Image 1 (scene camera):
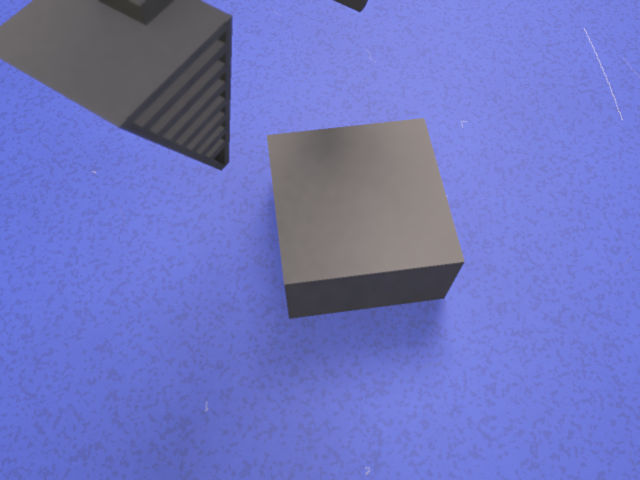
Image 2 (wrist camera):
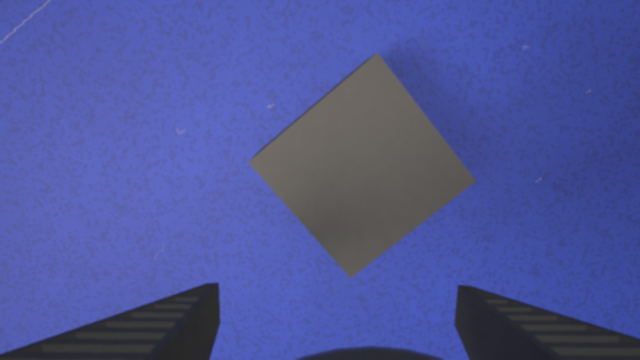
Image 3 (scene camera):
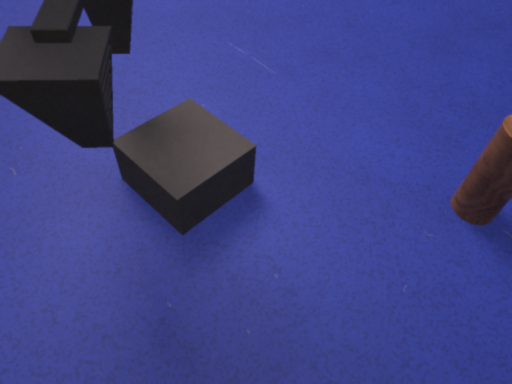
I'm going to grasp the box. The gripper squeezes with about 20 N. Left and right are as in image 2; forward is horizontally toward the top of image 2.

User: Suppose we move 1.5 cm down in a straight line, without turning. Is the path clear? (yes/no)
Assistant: yes
